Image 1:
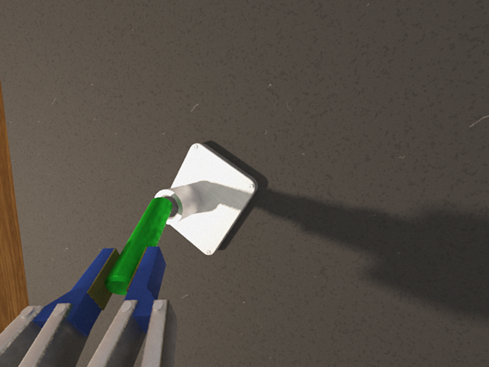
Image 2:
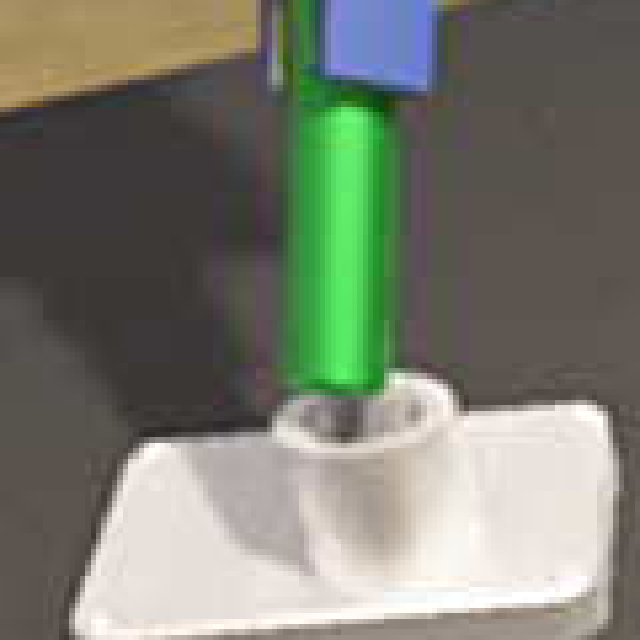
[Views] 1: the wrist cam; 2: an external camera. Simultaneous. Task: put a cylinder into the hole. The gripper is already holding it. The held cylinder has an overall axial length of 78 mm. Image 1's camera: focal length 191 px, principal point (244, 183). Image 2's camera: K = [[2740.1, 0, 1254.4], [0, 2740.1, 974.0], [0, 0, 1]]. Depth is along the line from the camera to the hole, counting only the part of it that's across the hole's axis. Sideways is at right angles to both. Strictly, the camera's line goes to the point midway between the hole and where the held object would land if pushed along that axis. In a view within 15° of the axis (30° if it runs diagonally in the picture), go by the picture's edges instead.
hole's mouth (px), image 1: (167, 207)
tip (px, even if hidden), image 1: (162, 203)
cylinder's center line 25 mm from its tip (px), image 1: (152, 223)
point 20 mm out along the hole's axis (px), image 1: (151, 213)
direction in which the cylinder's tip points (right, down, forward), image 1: [-0.04, -0.55, 0.84]
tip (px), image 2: (335, 394)
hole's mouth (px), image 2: (364, 413)
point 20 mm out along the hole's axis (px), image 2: (340, 319)
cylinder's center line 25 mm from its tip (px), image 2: (338, 262)
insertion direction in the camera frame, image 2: [0.02, 0.78, 0.63]
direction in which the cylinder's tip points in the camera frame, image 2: [-0.07, 0.99, 0.13]
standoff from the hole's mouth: 6.1 mm
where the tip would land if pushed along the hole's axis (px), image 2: (342, 422)
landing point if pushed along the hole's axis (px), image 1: (167, 202)
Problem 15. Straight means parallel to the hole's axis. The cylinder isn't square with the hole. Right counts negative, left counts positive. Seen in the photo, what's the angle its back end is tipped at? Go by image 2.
-16°
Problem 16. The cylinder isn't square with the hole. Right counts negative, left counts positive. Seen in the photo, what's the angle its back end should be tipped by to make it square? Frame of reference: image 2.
16°
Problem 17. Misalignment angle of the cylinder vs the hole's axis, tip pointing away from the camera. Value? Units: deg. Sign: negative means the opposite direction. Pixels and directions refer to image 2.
-28
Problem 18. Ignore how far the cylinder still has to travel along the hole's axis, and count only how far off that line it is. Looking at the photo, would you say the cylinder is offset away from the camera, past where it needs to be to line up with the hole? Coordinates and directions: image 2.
No
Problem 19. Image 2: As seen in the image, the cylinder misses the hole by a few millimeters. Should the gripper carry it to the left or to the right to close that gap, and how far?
To the right, 4.4 mm
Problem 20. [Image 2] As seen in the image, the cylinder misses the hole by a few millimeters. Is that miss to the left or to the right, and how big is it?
To the left, 4.4 mm
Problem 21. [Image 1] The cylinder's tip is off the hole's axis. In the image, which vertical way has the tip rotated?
Up
